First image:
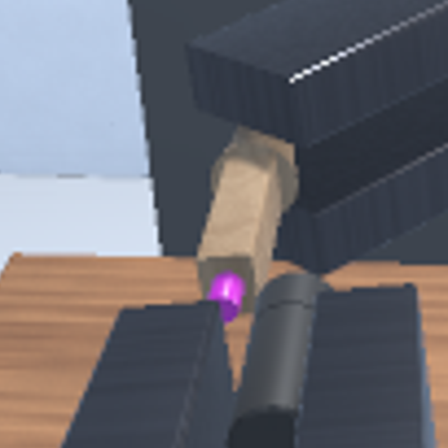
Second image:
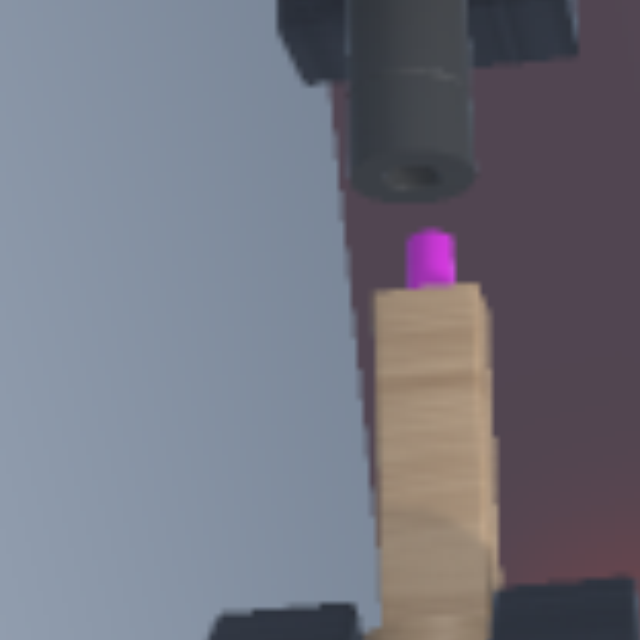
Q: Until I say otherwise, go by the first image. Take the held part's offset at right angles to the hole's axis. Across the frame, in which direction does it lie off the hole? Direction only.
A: left

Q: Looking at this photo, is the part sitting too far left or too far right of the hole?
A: It's sitting too far left.

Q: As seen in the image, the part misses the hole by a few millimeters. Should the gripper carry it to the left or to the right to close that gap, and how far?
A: To the right, 7.9 mm

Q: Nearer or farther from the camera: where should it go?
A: nearer

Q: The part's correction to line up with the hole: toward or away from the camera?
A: Toward

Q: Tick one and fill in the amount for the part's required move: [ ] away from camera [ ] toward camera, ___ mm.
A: Toward camera, 2.9 mm
